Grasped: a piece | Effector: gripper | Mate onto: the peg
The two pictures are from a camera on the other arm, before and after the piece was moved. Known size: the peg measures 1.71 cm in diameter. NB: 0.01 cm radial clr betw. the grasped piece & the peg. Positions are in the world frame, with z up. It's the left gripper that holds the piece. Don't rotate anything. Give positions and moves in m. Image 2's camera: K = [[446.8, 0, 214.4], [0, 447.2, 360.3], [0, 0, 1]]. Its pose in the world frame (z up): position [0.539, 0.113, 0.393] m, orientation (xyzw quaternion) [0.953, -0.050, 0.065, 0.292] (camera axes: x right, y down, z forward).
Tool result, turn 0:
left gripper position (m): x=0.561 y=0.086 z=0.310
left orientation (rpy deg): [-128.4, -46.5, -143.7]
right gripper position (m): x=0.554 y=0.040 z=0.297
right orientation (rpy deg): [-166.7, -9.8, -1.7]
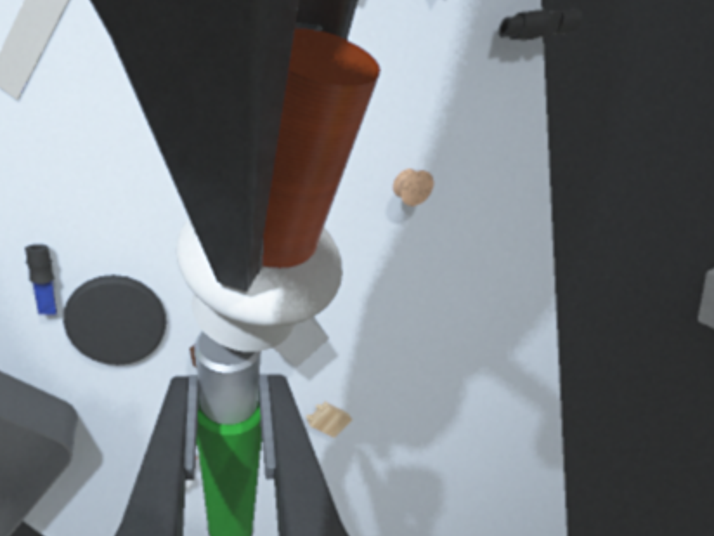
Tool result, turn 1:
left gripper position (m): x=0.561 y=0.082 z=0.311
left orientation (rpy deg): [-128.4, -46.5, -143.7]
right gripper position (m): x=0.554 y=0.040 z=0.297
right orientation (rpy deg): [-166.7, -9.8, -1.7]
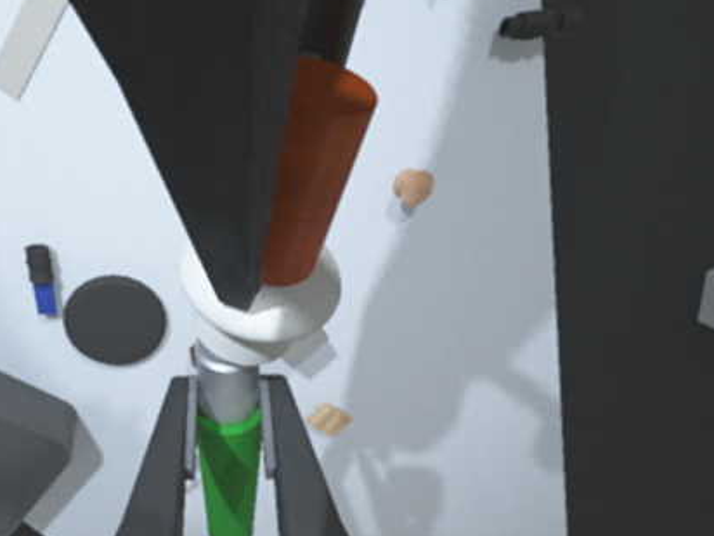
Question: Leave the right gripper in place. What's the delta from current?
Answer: x=0.000 y=0.000 z=0.000

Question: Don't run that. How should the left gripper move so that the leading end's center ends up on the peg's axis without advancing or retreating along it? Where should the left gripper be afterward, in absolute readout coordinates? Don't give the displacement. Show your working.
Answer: Now at x=0.561 y=0.082 z=0.311
Move by x=-0.004 y=0.000 z=-0.002
x: 0.561 - 0.004 = 0.557
y: 0.082 + 0.000 = 0.082
z: 0.311 - 0.002 = 0.309
=> x=0.557 y=0.082 z=0.309

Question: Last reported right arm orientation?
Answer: [-166.7, -9.8, -1.7]
